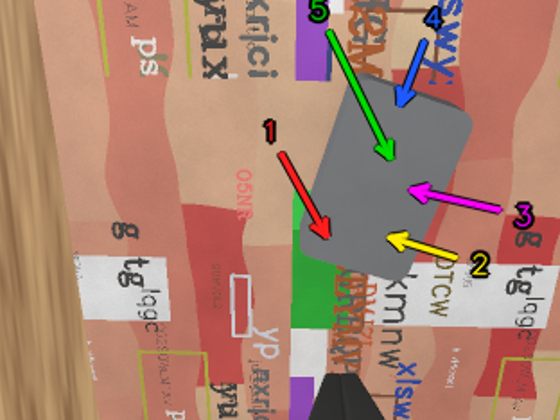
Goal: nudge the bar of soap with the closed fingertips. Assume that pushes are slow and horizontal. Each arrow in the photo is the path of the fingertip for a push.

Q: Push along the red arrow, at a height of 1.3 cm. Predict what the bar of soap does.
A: It slides, and turns counterclockwise by about 20° (seen from above).

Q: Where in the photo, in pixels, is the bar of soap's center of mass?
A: (379, 180)

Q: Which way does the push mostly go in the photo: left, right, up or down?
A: down

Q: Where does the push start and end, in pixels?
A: From (281, 154) to (326, 235)
